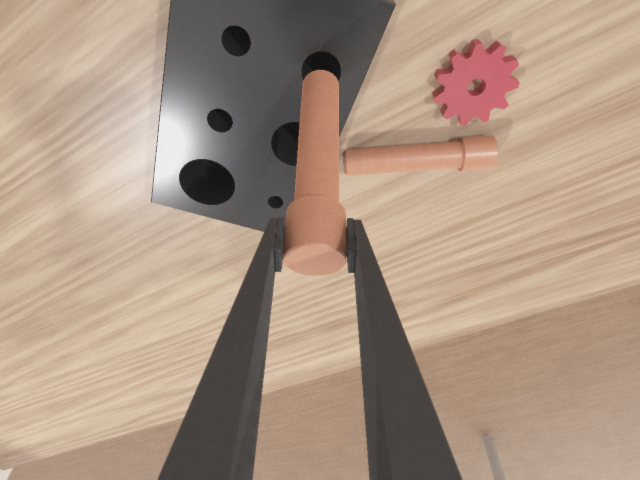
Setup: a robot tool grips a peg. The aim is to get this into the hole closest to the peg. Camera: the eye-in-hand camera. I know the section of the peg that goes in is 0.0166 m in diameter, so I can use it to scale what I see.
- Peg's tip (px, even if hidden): [320, 83]
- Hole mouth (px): [321, 72]
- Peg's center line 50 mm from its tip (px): [317, 164]
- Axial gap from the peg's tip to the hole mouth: 11 mm
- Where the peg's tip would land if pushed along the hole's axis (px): [320, 74]
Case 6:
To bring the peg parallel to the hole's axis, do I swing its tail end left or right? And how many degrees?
Right, 0.8 degrees
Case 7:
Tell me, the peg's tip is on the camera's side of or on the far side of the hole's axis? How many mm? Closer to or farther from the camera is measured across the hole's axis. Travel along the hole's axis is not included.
Far side, 1 mm
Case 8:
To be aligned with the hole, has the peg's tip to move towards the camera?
Yes
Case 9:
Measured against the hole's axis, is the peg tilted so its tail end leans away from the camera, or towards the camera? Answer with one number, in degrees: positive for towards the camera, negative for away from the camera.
-15.1
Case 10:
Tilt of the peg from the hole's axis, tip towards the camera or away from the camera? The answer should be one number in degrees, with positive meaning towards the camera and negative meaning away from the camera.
15.1
